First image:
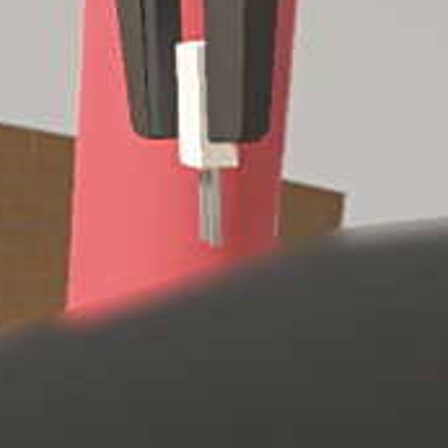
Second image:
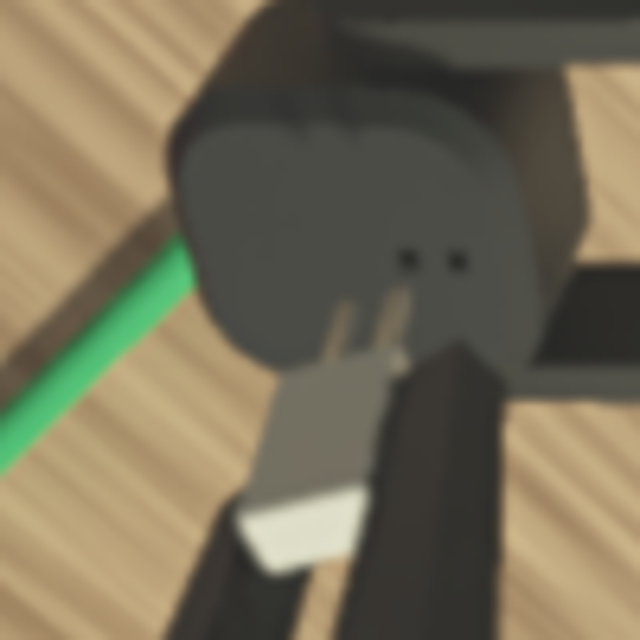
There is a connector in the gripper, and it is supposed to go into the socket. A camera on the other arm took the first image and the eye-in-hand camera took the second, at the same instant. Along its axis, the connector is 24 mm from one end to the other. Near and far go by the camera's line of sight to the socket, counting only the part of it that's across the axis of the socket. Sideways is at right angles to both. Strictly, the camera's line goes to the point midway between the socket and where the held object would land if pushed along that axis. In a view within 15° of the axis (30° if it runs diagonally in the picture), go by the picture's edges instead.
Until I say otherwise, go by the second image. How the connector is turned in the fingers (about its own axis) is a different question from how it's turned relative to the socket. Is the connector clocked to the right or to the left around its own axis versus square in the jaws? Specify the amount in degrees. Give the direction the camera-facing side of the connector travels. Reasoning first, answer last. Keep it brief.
Across its leading end, its midline runs from [343, 309] to [407, 292]
Square in the fingers, that would run from [350, 318] to [400, 283]
So it's rolled about 21° to the right
Answer: 21° right
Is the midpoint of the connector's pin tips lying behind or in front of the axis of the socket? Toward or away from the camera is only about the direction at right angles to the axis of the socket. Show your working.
The second image: leading end at [375, 300], socket at [431, 260]
The first image: leading end at [210, 242], socket at [185, 326]
Let g be the gap along the axis, d the offset away from the second image's camera, and s the offset to the right in the second image
s ≈ -2.0 mm
In the second image it looks 4.0 mm out along the axis: 0.62 g + 0.78 d + 0.01 s = 4.0
In the first image it looks 10.0 mm out along the axis: 0.99 g + 0.05 d - 0.09 s = 10.0
Solving: g = 10.1 mm, d = -2.8 mm
Answer: in front
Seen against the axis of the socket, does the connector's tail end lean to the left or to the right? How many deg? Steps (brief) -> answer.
Leading end at [375, 300]
20 mm back along its center line: [325, 490]
If it were straight, that would be at [272, 488]
The difference has a component of 46.9 px to the right
At about 17.13 px/mm, that's 46.9 / 17.13 = 2.7 mm
Its tail end leans asin(2.7 / 20) = 8° that way, so its leading end points to the left
Answer: 8° right
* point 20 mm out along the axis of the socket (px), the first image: [179, 160]
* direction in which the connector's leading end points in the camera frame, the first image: [0.04, 0.96, 0.27]
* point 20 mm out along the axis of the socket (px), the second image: [339, 434]
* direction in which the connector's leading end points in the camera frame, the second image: [-0.04, -0.61, 0.79]
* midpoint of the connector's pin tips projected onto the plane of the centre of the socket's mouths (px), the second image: [420, 218]
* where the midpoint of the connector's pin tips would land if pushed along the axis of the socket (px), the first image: [213, 324]
